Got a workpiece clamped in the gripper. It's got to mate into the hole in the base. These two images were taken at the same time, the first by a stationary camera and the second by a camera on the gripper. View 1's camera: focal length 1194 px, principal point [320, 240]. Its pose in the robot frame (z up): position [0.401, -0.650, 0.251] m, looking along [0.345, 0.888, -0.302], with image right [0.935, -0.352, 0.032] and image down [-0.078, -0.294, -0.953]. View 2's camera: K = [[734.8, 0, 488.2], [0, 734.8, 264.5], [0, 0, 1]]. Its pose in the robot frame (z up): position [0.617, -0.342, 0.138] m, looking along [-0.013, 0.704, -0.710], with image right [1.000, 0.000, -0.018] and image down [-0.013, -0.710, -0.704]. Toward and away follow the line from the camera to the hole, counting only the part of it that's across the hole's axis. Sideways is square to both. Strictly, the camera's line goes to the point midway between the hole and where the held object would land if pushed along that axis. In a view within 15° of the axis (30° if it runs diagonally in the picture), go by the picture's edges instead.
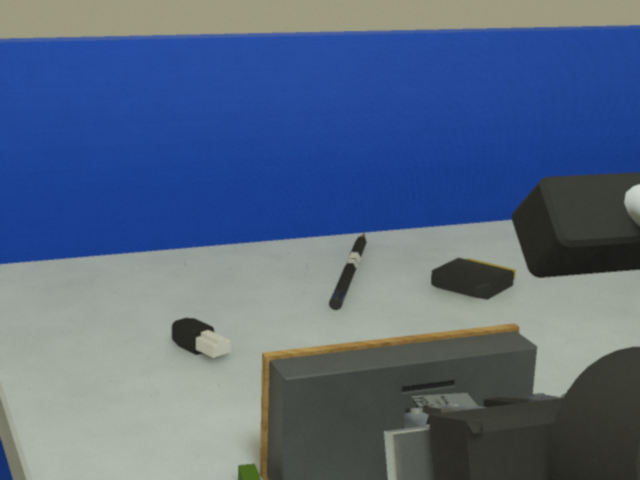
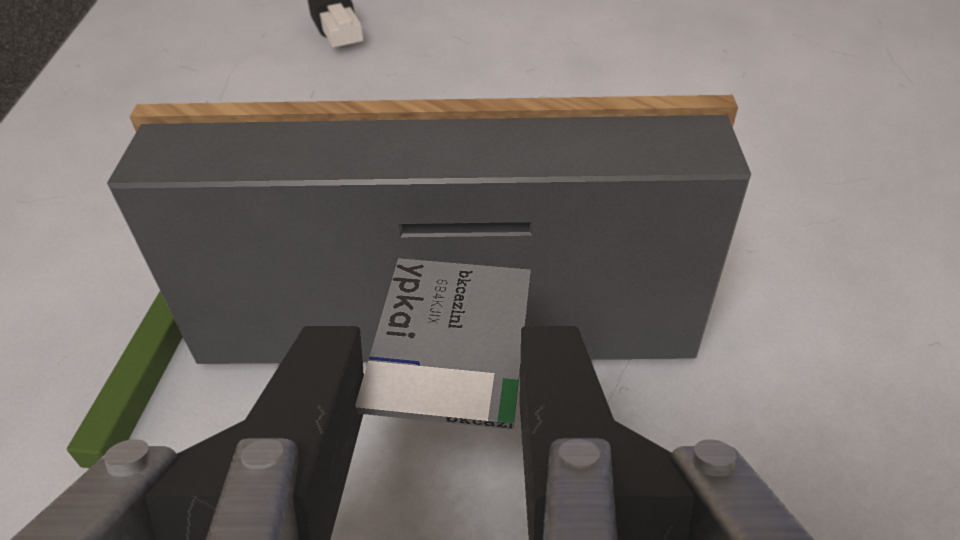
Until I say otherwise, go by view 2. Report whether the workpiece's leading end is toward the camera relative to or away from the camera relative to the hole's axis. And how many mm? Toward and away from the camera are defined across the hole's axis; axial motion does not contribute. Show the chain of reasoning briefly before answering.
View 2: leading end at [464, 267], hole at [466, 229]
View 1: leading end at [439, 396], hole at [429, 386]
Let g be the gap along the axis, d the offset away from view 2's camera, and s the offset to the right in view 2
s ≈ -0.1 mm
In view 2 it looks 6.8 mm out along the axis: 0.68 g + 0.74 d = 6.8
In view 1 it looks 0.2 mm across the axis (down is positive): 0.75 d - 0.66 s = 0.2
Solving: g = 9.8 mm, d = 0.2 mm
So: Away, 0.2 mm
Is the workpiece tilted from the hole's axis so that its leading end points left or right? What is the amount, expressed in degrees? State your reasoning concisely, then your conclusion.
Leading end at [464, 267]
30 mm back along its center line: [436, 407]
If it were straight, that would be at [459, 408]
The difference has a component of 23.5 px left
At about 6.59 px/mm, that's 23.5 / 6.59 = 3.6 mm
Its rear end leans asin(3.6 / 30) = 7° that way, so its leading end points right
So: Right, 7°
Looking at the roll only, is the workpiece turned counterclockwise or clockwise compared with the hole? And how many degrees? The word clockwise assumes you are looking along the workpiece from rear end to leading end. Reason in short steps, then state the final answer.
Across its leading end, its midline runs from [398, 261] to [530, 272]
Matched to the hole, that would run from [399, 262] to [530, 272]
So it's rolled about 1° clockwise
So: Clockwise, 1°
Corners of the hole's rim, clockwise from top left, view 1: [402, 387], [455, 380], [454, 385], [402, 392]
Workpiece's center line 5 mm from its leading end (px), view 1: [443, 401]
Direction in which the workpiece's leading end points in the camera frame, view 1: [-0.24, -0.30, 0.92]
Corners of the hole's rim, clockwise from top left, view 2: [401, 225], [530, 224], [530, 233], [402, 235]
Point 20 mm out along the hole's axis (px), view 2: [463, 309]
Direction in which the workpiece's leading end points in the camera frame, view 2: [0.12, -0.71, 0.70]
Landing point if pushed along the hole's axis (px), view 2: [465, 230]
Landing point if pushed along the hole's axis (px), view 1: [428, 386]
